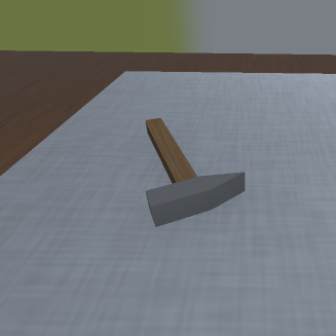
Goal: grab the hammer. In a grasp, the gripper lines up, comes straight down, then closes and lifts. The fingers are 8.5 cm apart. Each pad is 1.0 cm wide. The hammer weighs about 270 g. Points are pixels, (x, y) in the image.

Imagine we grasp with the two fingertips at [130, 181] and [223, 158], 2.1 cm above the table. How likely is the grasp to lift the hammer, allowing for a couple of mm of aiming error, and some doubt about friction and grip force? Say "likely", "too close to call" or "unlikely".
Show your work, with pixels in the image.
Way in: clear.
Between the pads: nothing. They close 0.5 cm short of it.
Answer: unlikely
